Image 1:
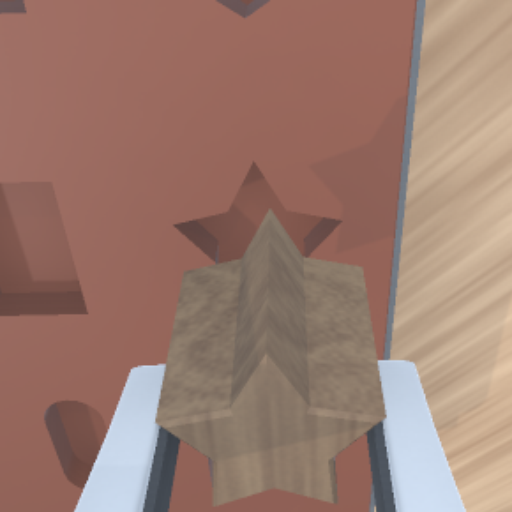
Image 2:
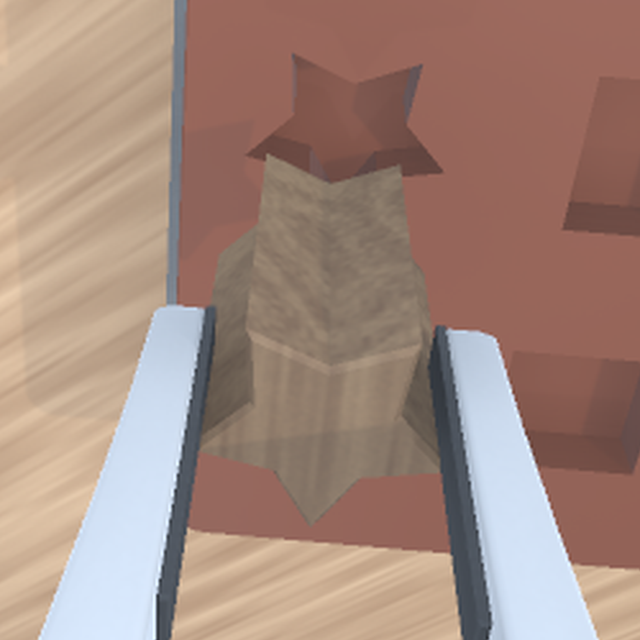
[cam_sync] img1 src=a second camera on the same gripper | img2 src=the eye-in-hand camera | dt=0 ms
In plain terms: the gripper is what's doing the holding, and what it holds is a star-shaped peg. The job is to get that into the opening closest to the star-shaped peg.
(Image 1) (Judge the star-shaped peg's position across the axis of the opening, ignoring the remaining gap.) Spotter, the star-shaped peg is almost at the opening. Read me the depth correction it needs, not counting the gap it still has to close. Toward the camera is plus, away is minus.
-3.4 mm

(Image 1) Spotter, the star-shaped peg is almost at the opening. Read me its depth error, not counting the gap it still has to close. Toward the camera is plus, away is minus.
+3.4 mm

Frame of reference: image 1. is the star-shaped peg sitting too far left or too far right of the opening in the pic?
too far right
